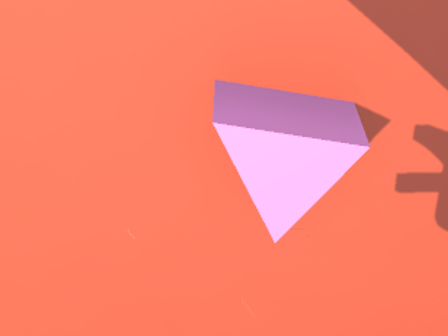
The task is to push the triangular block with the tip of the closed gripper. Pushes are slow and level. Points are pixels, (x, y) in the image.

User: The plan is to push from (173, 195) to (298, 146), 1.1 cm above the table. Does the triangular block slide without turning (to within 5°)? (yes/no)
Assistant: no
